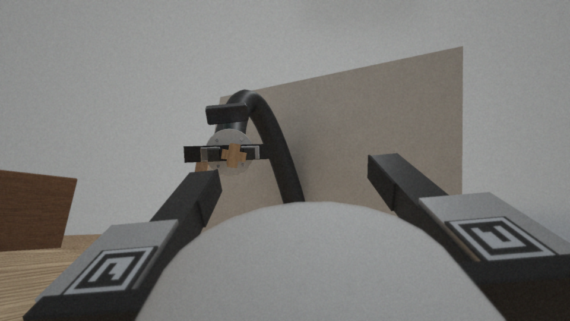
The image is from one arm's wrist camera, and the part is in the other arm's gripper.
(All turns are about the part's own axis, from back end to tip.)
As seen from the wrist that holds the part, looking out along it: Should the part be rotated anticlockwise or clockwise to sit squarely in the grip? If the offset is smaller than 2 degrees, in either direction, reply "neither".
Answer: clockwise
